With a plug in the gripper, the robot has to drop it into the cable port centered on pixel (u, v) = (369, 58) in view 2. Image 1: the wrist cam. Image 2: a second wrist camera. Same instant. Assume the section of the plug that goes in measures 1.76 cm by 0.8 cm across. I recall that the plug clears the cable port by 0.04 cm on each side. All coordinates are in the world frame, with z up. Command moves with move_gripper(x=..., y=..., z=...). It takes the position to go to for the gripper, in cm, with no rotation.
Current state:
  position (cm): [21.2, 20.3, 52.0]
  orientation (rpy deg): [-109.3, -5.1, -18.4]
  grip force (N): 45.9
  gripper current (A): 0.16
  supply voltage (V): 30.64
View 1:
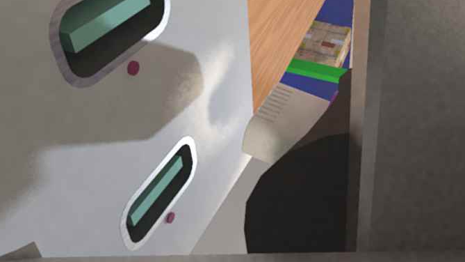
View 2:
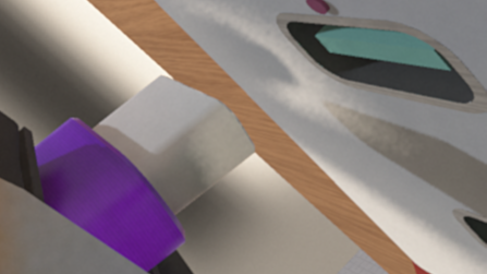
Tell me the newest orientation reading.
[-109.3, -5.1, -18.4]
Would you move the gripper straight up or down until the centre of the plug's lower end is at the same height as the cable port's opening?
move_gripper(x=21.2, y=20.3, z=51.1)
